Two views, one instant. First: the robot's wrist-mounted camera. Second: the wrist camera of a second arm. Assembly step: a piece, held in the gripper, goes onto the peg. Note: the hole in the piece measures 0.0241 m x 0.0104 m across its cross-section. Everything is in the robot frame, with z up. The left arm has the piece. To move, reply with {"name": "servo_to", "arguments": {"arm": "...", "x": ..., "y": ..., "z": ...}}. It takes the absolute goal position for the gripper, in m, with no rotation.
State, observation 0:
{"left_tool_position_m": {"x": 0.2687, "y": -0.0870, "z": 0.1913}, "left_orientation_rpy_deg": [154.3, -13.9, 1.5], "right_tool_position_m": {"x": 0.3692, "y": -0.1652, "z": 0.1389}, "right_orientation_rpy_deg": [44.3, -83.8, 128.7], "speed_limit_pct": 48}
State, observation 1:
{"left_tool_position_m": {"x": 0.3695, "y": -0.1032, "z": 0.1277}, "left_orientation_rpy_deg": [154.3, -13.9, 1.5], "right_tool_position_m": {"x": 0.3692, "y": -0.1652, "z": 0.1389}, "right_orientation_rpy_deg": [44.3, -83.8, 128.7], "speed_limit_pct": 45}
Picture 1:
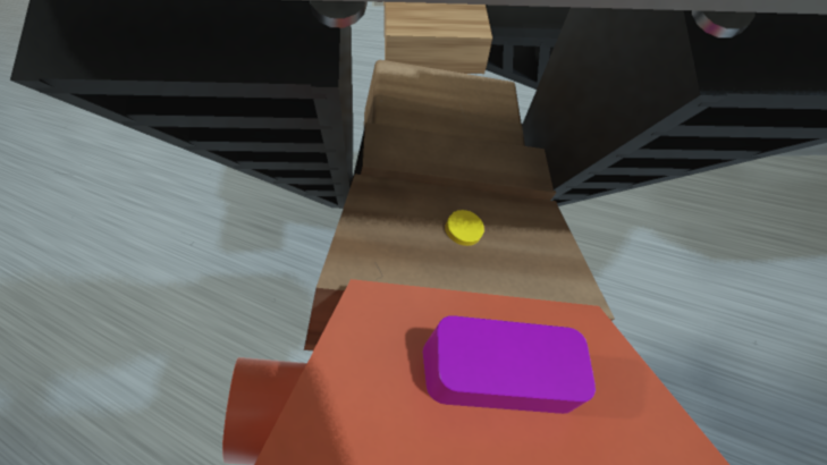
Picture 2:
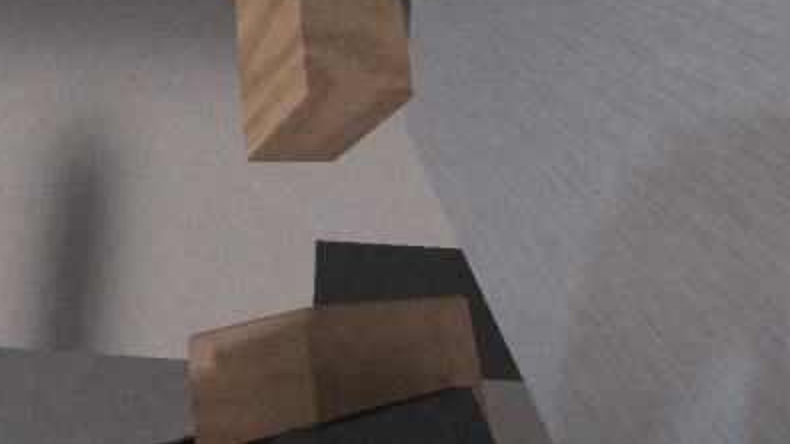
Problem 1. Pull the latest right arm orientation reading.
[44.3, -83.8, 128.7]

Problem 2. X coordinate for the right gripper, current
0.3692
